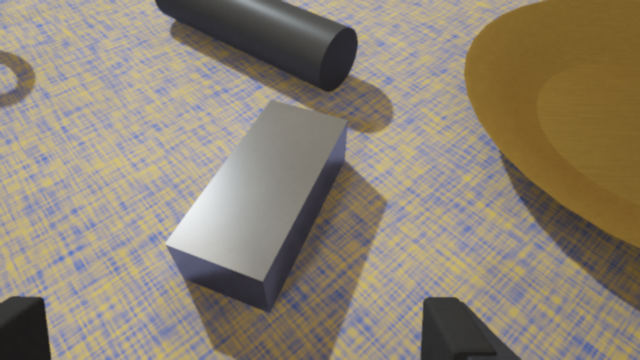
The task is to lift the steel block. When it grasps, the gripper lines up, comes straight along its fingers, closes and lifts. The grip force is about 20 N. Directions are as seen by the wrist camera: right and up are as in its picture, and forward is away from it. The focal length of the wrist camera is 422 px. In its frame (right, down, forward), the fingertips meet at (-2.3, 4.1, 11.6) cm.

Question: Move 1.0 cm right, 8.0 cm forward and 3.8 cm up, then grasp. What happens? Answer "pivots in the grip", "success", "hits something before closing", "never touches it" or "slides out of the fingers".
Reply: success
